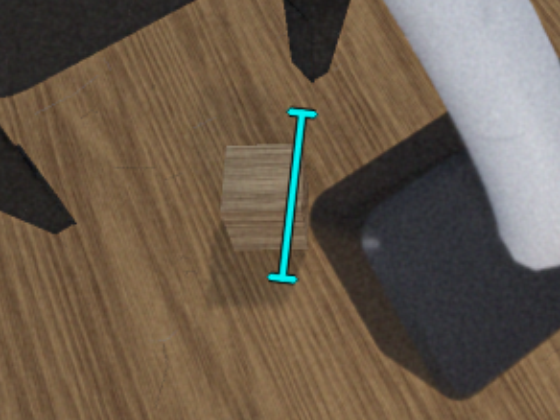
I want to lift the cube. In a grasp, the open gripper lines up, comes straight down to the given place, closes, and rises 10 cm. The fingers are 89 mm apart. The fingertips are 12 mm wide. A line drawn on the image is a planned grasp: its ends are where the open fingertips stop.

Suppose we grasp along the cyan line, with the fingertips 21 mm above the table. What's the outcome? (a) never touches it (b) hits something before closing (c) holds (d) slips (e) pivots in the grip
c
